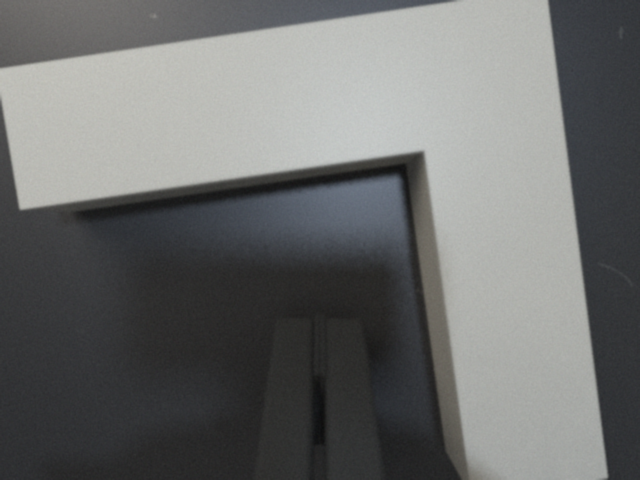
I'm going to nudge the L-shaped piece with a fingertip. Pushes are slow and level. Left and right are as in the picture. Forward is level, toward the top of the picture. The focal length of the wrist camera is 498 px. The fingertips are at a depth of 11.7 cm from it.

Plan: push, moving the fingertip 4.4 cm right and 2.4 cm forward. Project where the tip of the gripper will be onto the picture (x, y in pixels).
[509, 245]

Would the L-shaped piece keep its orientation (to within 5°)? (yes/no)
no
